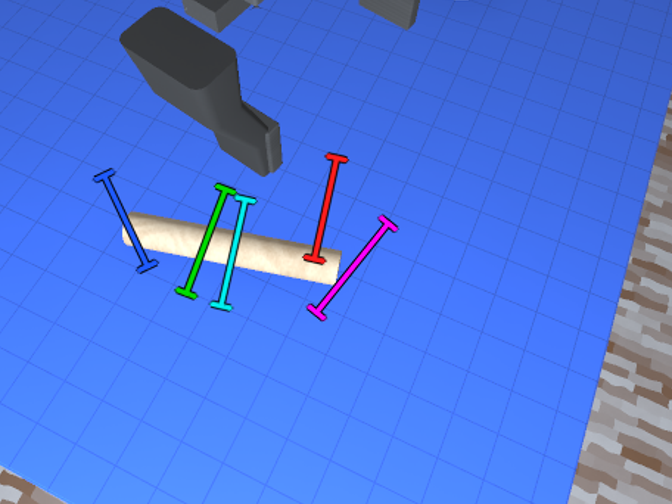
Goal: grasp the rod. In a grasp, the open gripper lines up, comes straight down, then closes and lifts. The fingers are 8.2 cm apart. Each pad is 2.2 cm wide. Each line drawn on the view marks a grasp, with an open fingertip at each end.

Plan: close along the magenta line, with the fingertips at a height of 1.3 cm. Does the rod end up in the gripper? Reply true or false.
false
